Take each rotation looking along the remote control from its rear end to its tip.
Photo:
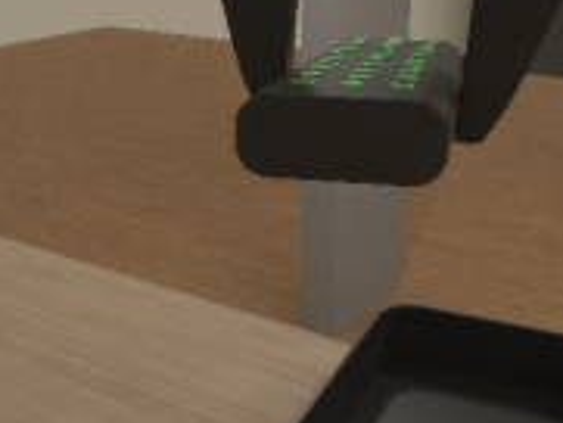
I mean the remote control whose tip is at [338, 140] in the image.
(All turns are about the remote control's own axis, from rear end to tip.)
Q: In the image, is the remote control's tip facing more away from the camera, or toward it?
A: Toward
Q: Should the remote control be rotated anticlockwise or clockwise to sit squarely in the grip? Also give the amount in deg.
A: 5° anticlockwise
